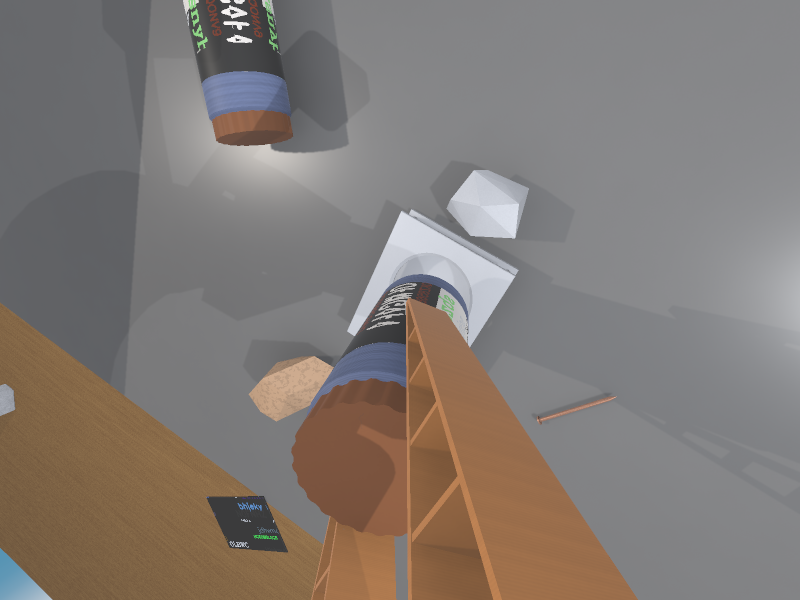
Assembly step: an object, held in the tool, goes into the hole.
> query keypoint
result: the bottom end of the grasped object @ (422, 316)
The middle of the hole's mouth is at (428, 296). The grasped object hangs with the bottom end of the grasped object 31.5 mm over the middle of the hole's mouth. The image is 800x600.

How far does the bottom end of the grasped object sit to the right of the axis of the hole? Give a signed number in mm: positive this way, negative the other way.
+6.5
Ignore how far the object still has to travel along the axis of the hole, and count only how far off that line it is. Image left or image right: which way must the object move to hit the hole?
Image left
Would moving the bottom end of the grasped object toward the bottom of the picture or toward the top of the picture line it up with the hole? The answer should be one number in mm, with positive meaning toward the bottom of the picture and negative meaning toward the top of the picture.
-3.3
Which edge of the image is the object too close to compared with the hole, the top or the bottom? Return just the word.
bottom
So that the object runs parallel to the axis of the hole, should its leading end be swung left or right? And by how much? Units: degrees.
12 deg right
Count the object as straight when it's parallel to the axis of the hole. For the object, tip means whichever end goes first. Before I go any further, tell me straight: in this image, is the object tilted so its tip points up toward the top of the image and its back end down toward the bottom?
Yes
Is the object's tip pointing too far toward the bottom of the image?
No
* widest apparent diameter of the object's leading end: 85 px
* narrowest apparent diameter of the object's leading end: 77 px
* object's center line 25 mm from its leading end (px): (416, 335)
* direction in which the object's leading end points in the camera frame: [0.18, -0.35, 0.92]
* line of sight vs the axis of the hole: 24 deg
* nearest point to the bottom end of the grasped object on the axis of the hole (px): (412, 310)
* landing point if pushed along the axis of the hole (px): (437, 302)
